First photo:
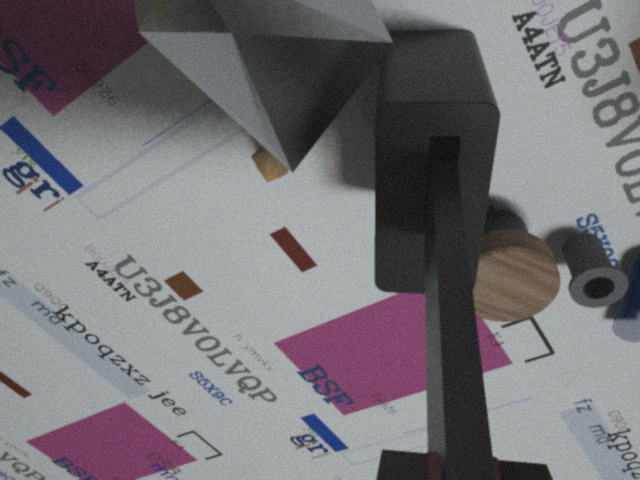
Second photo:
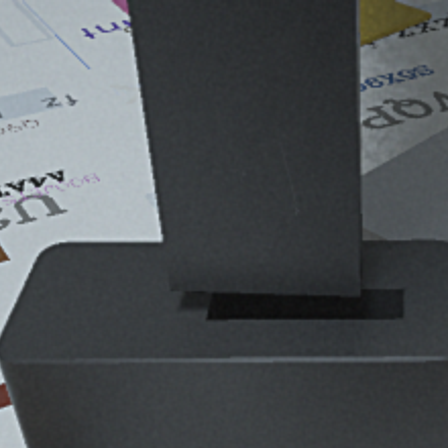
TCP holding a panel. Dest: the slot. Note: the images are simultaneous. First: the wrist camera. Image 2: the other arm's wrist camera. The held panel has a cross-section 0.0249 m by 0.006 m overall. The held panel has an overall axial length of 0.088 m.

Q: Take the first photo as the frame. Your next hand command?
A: Move the panel 0.9 mm right and 4.8 mm towards the camera. Then push it straight in.
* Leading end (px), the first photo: [439, 204]
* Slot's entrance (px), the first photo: [441, 182]
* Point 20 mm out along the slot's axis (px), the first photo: [445, 226]
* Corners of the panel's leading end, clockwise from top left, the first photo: [432, 161], [457, 162], [446, 244], [424, 242]
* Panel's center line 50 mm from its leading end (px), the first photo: [448, 345]
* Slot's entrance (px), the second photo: [306, 304]
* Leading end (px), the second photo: [267, 282]
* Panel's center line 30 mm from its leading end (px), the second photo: [249, 54]
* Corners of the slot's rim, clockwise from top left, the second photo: [212, 289], [403, 288], [403, 319], [205, 320]
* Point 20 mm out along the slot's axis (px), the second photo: [294, 165]
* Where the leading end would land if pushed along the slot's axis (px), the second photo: [270, 303]
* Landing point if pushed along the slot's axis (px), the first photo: [439, 198]

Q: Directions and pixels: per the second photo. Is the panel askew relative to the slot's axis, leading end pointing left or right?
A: Left

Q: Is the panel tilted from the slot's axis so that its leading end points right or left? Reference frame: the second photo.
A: Left
